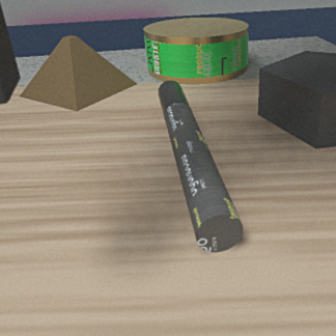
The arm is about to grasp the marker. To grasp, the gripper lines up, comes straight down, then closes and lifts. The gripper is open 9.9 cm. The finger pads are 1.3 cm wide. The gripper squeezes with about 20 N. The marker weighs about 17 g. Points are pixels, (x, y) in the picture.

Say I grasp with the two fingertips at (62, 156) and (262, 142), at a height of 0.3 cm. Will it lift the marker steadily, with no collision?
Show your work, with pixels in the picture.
Way in: clear.
The fingers overlap it by 1.3 cm from their tips.
Width at the pads: 1.5 cm
Once gripped, the pads press on it head-on.
Weight: about 17 g
Center of mass: (186, 139), 0.0 cm horizontally from the middle of where it's gripped
The pads can hold that.
Answer: Yes.
